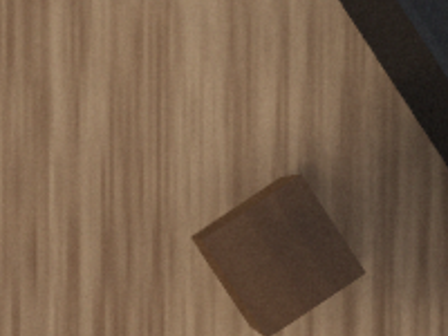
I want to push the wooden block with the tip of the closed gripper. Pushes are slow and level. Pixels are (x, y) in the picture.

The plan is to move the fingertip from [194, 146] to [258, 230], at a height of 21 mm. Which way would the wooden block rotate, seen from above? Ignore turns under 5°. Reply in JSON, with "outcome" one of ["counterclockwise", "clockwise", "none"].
{"outcome": "none"}

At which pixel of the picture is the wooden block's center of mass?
[274, 254]

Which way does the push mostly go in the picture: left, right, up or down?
down
